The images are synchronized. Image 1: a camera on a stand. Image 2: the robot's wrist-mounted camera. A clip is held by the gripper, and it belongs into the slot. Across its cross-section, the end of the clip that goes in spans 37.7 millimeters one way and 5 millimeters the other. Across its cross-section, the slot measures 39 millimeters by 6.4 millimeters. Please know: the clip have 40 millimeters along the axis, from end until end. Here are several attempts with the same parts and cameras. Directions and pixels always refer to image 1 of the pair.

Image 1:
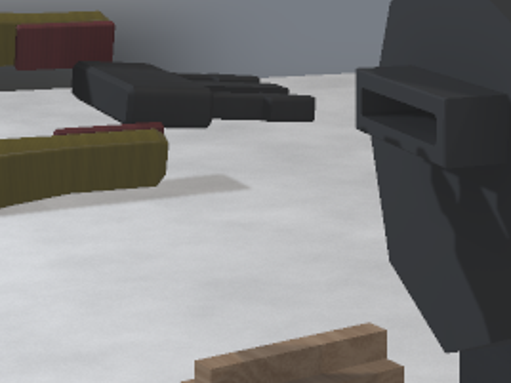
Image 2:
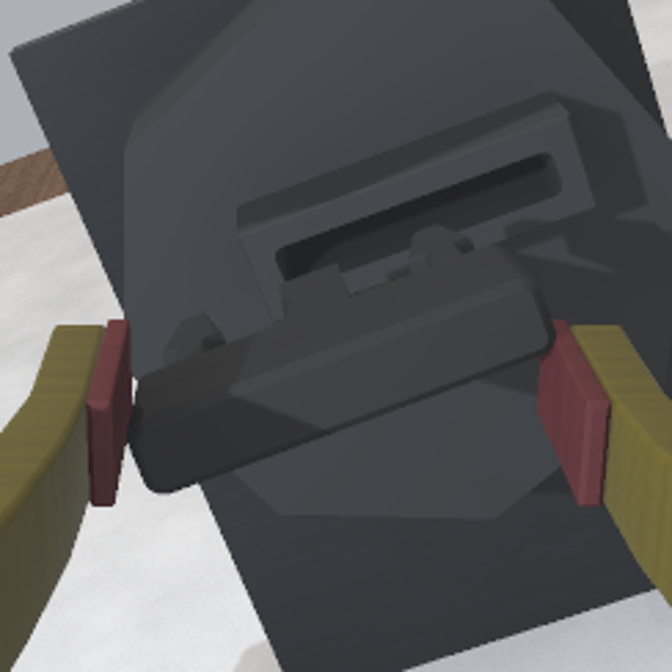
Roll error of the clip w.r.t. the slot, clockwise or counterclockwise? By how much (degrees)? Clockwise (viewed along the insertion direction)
0 degrees
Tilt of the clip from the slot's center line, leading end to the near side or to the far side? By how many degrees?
4 degrees to the far side
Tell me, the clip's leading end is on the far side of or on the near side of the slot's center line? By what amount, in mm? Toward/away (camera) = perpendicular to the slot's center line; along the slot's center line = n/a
14 mm to the far side
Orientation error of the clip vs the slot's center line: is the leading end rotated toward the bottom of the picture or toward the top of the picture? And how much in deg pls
5 degrees down
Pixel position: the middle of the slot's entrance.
(396, 115)
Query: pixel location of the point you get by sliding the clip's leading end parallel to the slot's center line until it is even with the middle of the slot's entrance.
(369, 92)
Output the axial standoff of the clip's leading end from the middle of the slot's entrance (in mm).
20

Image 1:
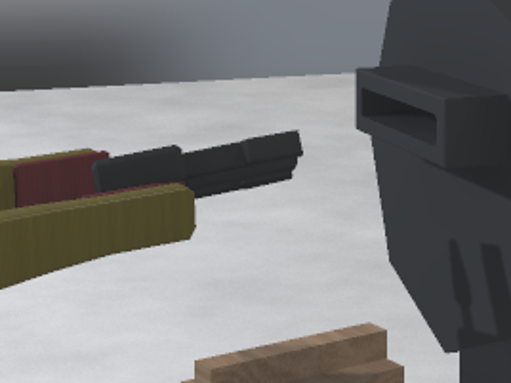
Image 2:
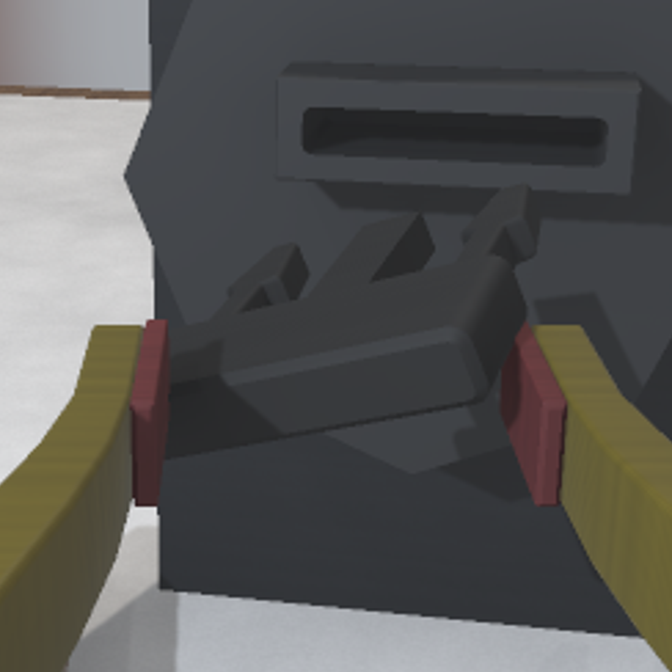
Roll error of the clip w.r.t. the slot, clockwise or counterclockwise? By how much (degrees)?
22 degrees counterclockwise
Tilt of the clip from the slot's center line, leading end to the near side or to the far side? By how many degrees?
13 degrees to the near side
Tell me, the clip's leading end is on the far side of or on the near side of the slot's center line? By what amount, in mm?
6 mm to the far side
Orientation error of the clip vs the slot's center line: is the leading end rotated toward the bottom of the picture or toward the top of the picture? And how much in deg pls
7 degrees up
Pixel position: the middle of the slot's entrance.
(396, 115)
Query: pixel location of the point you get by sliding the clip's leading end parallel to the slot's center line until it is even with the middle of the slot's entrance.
(387, 148)
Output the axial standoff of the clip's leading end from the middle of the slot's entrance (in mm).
21
